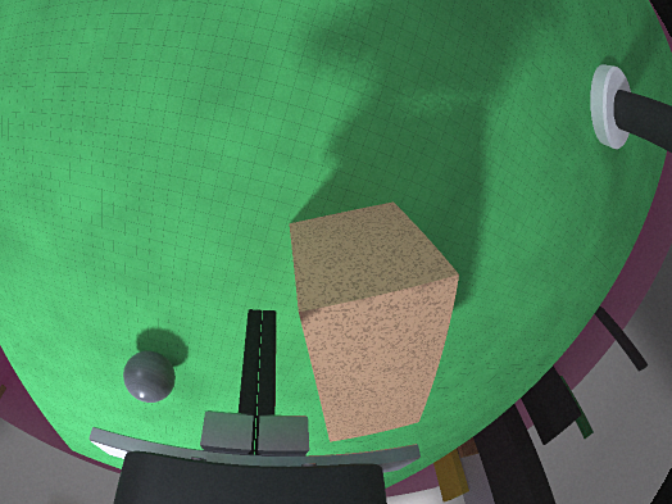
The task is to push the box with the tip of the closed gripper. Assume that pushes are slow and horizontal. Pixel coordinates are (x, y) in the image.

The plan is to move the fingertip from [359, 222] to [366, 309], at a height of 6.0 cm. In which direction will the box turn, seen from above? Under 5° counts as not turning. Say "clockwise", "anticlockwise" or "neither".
neither

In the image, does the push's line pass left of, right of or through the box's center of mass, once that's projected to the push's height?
Through it

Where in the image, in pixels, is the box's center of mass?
[365, 336]
